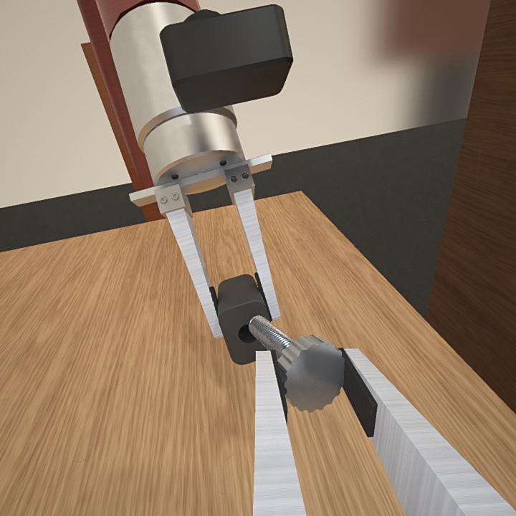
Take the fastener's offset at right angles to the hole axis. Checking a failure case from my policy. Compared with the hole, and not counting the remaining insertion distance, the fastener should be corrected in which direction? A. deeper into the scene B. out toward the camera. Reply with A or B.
A
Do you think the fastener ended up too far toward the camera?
Yes
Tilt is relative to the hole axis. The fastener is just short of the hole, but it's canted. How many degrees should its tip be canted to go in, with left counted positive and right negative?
-15°
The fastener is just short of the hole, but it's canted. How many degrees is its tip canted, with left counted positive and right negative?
+15°
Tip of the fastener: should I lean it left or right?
Right.
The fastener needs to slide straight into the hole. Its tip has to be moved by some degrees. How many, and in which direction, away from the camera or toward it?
2 degrees, toward the camera.
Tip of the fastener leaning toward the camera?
No
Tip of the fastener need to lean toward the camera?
Yes
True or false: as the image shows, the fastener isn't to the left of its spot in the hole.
True
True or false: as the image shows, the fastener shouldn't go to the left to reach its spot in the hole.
False
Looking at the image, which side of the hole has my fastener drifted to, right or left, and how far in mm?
Right, 6.6 mm
